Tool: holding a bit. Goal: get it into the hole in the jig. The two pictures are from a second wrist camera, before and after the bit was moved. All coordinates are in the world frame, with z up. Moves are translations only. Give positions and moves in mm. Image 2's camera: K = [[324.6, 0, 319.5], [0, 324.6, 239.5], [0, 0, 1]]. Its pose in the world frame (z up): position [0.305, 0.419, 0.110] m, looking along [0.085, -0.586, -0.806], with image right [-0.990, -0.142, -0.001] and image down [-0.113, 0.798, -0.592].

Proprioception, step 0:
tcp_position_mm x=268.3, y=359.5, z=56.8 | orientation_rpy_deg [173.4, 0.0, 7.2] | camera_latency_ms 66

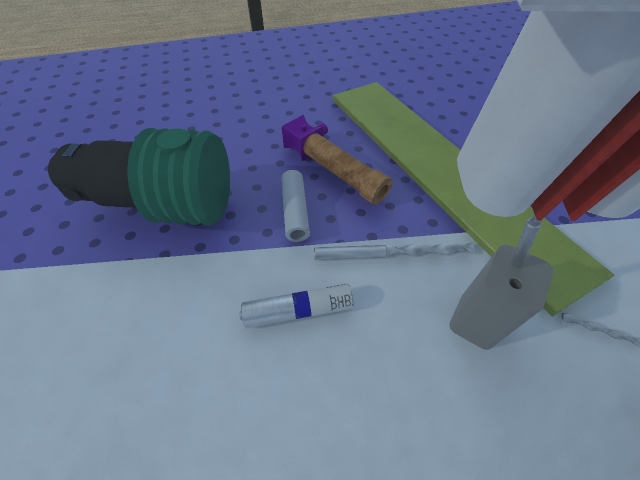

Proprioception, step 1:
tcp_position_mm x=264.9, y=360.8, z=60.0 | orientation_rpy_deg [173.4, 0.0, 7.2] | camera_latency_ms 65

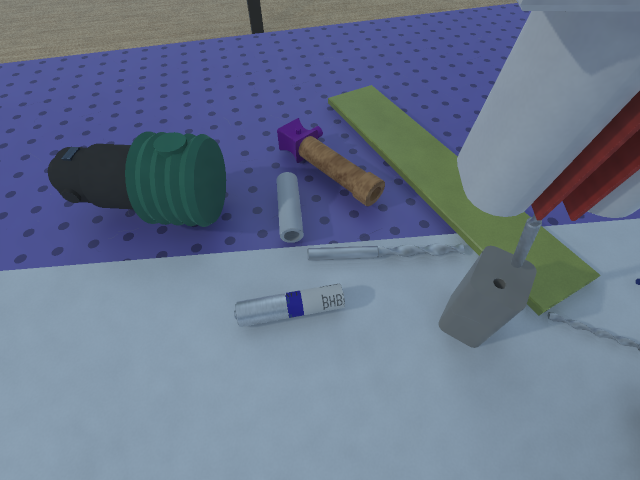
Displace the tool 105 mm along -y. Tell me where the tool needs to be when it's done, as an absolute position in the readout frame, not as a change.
x=264.9, y=255.8, z=60.0

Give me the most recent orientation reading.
[173.4, 0.0, 7.2]

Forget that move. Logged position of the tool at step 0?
x=268.3, y=359.5, z=56.8
